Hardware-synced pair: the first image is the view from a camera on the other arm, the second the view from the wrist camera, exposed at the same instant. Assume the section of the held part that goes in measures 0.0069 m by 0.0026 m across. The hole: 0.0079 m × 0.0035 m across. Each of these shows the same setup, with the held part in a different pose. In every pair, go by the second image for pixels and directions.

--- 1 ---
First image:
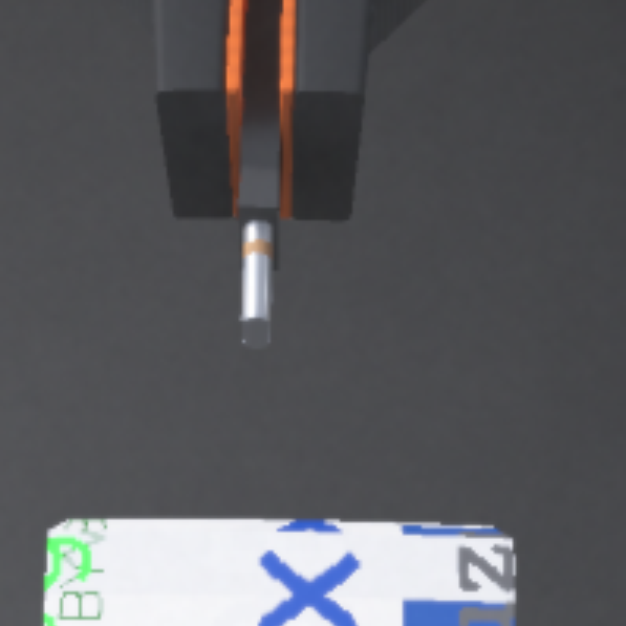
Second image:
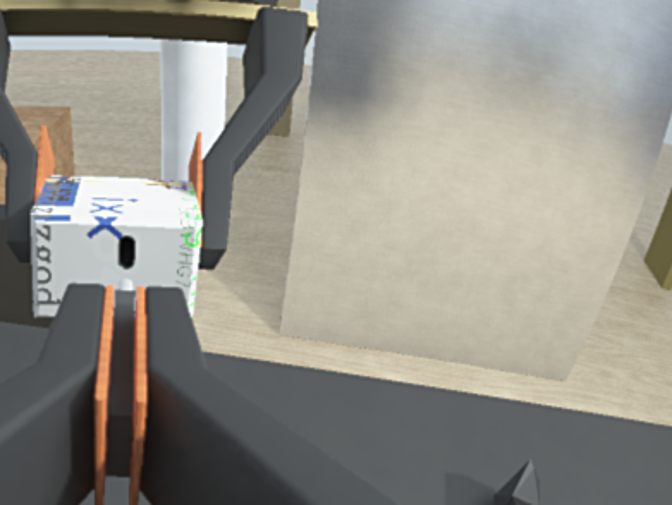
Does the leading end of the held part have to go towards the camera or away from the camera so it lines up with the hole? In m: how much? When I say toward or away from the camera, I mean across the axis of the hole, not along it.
0.0000 m

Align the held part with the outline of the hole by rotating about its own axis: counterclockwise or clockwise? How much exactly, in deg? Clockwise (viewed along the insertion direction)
0°

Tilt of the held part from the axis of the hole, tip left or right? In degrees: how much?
0°
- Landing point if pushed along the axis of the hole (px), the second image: [126, 252]
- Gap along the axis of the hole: 0.0199 m

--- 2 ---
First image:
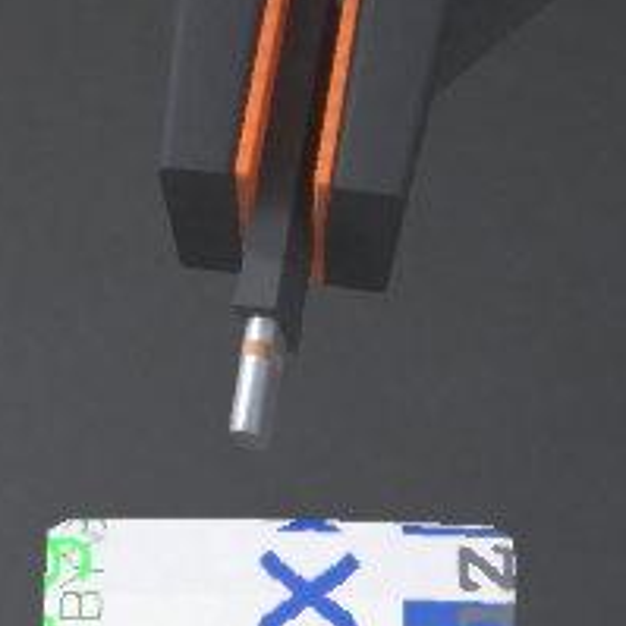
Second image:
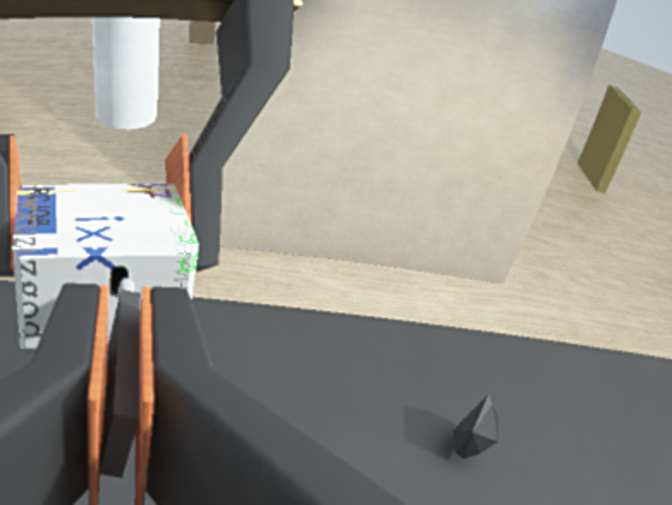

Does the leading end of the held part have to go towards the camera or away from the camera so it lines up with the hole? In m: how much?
Away, 0.0027 m

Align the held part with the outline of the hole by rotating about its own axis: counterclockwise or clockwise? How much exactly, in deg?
Counterclockwise, 10°

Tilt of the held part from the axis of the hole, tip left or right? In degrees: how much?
Right, 6°
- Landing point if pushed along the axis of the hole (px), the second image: [120, 270]
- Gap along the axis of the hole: 0.0083 m

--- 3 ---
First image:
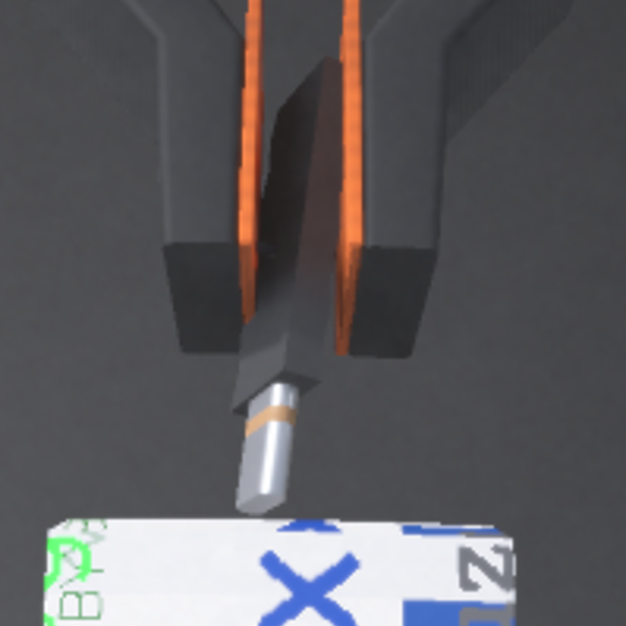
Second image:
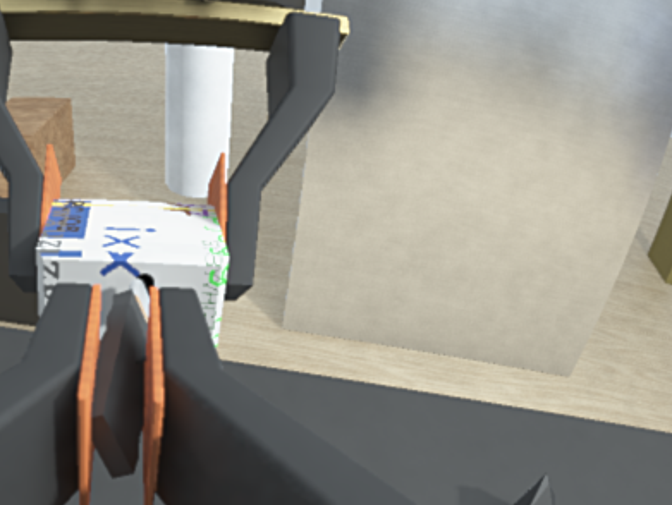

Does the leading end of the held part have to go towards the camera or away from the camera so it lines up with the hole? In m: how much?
Away, 0.0012 m

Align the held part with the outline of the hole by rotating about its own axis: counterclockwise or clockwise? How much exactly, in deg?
Clockwise, 24°

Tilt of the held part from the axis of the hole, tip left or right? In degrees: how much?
Right, 6°
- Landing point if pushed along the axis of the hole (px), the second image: [140, 286]
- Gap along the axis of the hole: 0.0030 m
